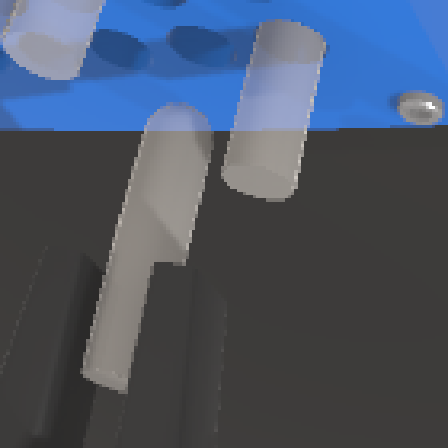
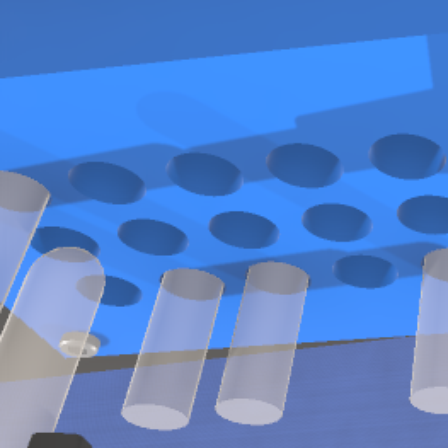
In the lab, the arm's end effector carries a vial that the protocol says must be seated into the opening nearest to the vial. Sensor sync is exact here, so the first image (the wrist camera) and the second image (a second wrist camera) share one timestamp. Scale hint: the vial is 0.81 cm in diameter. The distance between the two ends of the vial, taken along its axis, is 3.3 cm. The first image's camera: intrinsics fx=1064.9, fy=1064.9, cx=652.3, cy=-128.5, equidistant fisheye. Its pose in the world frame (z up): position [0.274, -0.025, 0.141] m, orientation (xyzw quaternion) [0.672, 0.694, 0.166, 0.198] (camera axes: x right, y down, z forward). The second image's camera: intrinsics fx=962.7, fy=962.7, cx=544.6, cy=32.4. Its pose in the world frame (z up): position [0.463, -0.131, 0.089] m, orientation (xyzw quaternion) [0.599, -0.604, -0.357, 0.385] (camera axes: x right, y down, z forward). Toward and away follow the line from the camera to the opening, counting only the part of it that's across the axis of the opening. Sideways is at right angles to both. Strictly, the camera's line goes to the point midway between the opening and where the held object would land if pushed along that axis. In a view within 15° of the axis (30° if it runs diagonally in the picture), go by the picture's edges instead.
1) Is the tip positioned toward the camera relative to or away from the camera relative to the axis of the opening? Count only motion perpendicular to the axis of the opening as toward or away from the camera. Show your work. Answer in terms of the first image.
The first image: tip at [187, 109], opening at [201, 46]
The second image: tip at [77, 252], opening at [107, 183]
Let g be the gap along the axis, d the offset away from the first image's camera, and s the offset to the right in the first image
s ≈ 0.4 mm
In the first image it looks 7.4 mm out along the axis: 0.87 g + 0.5 d = 7.4
In the second image it looks 8.2 mm out along the axis: 0.86 g - 0.51 d = 8.2
Solving: g = 9.0 mm, d = -0.9 mm
Answer: Toward
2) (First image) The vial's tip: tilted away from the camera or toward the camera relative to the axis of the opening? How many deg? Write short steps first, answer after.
If it were straight, the vial would be seen about 63° from end-on
It's seen about 63° from end-on
Its back end leans 63 - 63 = 0°
Answer: 0 degrees
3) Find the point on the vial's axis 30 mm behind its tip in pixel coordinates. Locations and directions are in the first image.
[125, 355]
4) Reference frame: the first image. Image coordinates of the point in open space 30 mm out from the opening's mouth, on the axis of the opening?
[139, 277]
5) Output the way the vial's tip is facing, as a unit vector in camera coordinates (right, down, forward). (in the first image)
[0.01, -0.73, 0.69]
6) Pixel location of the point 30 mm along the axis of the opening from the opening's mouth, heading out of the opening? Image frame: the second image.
[10, 438]
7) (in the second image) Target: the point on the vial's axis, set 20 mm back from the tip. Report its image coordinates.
[8, 430]
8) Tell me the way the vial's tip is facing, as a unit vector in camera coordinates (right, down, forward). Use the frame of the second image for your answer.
[0.01, -0.73, 0.69]
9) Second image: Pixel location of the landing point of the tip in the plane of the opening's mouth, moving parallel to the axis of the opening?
[102, 185]
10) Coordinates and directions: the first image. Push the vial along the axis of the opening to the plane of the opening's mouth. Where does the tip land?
[205, 44]
